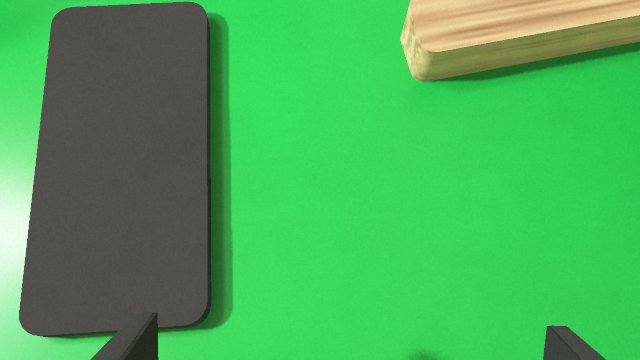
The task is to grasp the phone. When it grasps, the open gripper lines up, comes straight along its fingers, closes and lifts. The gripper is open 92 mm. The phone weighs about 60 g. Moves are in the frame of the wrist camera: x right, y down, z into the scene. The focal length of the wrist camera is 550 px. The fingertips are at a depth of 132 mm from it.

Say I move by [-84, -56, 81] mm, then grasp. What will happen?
It's held firmly, and lifts cleanly.

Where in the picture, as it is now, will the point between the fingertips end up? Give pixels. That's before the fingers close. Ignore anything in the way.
[120, 146]

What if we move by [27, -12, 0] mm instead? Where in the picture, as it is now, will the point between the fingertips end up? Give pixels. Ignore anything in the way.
[464, 307]

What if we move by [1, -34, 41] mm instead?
[348, 208]
